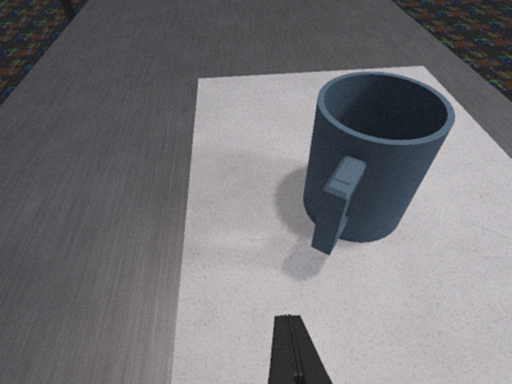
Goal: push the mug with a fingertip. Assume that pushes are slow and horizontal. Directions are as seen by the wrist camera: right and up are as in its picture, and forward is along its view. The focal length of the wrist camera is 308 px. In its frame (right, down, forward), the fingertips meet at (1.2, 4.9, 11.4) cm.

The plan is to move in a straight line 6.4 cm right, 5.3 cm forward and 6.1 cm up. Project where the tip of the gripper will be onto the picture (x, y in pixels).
(396, 169)

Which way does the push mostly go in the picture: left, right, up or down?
up

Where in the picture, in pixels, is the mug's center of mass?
(359, 172)

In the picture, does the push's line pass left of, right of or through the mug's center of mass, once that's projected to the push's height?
Right of it

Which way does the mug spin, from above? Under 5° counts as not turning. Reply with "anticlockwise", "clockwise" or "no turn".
anticlockwise

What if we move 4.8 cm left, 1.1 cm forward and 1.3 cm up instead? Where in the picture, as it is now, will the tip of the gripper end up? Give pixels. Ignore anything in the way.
(164, 280)

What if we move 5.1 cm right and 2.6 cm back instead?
(474, 362)

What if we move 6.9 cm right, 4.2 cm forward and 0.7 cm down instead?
(415, 302)

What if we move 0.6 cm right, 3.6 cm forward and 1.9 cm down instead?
(291, 332)

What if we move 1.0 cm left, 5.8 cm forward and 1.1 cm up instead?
(258, 260)

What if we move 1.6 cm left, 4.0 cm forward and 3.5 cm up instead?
(246, 219)

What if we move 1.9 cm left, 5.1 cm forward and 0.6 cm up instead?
(241, 272)
